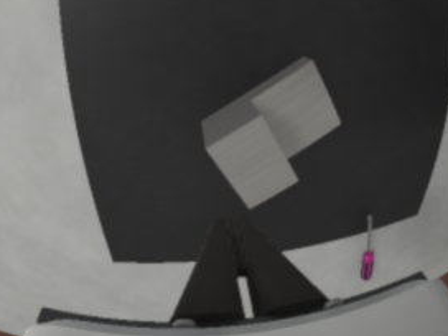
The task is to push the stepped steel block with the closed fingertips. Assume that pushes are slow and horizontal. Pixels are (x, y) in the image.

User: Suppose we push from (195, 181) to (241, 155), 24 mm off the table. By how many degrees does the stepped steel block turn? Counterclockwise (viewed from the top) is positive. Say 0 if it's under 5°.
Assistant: 0
